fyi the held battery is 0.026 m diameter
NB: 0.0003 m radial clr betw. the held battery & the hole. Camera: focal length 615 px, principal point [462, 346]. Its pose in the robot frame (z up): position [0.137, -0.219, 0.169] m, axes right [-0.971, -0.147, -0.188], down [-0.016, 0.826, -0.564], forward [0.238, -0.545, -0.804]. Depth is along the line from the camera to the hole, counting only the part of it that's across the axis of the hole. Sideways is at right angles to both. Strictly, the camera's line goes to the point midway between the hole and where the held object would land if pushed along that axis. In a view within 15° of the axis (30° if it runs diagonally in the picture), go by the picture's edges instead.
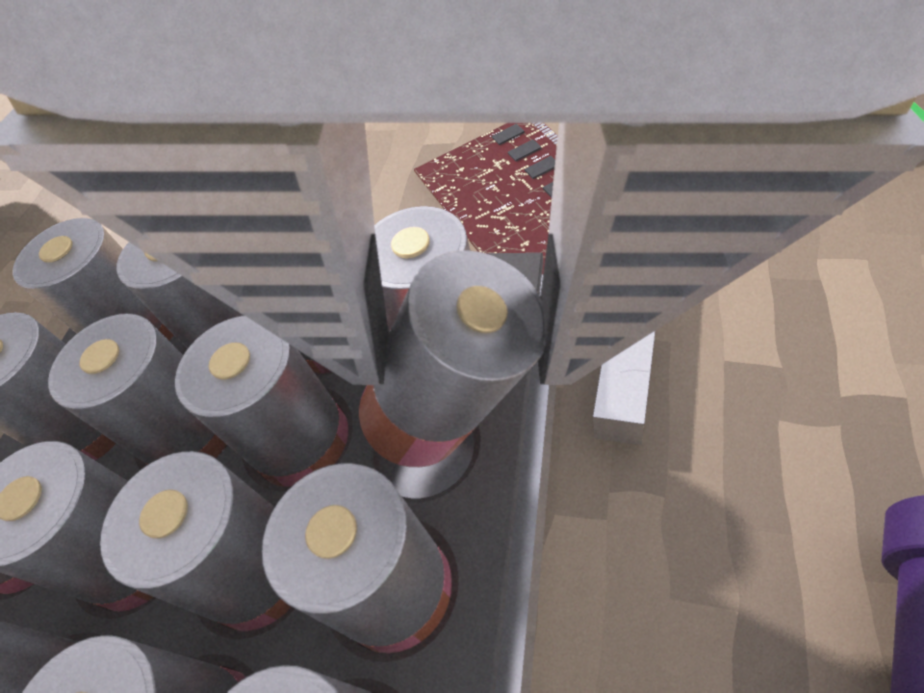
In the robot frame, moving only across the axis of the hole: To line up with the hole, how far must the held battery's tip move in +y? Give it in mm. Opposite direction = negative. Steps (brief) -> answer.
Move right ≈ -1.7 mm, along [-0.81, -0.59, 0.00]
Move away from the camera ≈ -3.1 mm, along [0.59, -0.81, 0.00]
y: -1.7 × -0.59 + -3.1 × -0.81 = 3.5 mm
Answer: +3.5

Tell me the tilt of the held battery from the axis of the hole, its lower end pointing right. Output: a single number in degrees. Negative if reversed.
-22

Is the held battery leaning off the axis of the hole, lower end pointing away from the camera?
Yes

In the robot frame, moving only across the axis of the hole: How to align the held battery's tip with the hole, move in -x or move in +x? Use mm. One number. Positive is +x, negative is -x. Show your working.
Move right ≈ -1.7 mm, along [-0.81, -0.59, 0.00]
Move away from the camera ≈ -3.1 mm, along [0.59, -0.81, 0.00]
x: -1.7 × -0.81 + -3.1 × 0.59 = -0.5 mm
Answer: -0.5

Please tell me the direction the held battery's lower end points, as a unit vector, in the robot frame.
[0.49, -0.03, -0.87]

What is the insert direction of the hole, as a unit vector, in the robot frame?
[0.00, 0.00, -1.00]

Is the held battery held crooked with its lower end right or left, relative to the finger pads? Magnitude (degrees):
Left, 18°

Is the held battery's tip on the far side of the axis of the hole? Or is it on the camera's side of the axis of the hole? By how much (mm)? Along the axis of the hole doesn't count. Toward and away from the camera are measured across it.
Far side, 3.1 mm
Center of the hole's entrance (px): [419, 443]
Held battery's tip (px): [412, 415]
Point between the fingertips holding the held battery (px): [462, 359]
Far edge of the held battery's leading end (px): [394, 368]
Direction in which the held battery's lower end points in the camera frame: [-0.30, 0.46, 0.84]
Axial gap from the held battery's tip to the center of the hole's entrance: 8.2 mm
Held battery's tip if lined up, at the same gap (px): [411, 428]
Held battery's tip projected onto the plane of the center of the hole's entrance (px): [420, 430]
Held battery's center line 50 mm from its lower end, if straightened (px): [340, 280]
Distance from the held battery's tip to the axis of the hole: 3.5 mm
